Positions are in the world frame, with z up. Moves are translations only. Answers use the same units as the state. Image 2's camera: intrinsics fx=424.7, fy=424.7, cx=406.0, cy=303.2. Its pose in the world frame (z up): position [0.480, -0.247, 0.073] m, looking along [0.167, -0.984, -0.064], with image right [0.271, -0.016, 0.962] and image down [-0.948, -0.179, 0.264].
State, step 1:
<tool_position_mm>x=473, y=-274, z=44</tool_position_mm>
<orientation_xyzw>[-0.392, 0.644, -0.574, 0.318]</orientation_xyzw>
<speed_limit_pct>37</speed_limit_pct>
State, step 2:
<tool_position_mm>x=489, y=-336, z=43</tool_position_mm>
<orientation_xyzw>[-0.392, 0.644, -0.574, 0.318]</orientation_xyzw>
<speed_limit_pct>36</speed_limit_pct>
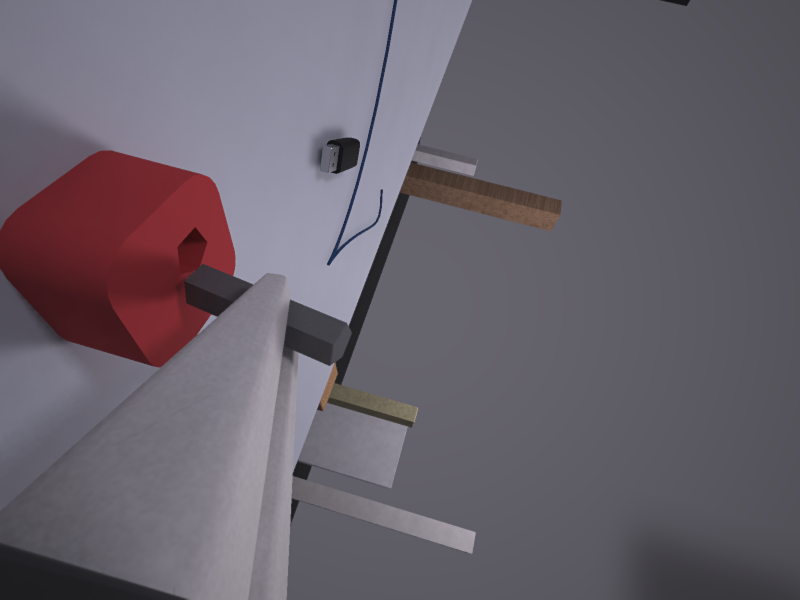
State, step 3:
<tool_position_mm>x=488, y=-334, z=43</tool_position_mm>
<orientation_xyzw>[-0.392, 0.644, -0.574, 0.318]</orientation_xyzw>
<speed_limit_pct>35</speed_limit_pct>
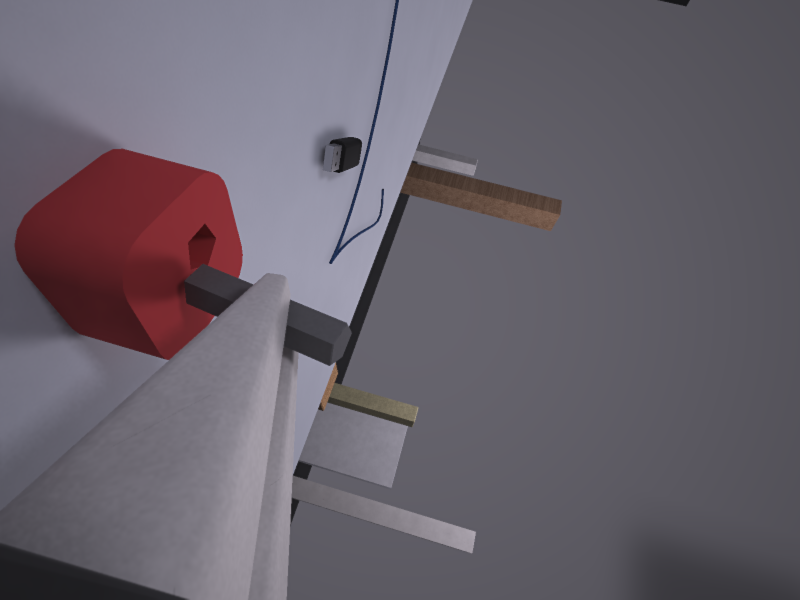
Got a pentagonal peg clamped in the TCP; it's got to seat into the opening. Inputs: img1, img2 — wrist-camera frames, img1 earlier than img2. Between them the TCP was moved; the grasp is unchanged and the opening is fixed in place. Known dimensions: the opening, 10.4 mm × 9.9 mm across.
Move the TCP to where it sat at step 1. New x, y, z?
x=473, y=-274, z=44

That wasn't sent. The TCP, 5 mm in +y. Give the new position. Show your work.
Now at x=488, y=-334, z=43
Move by x=0, y=5, z=0
x: 488 + 0 = 488
y: -334 + 5 = -329
z: 43 + 0 = 43
Answer: x=488, y=-329, z=43
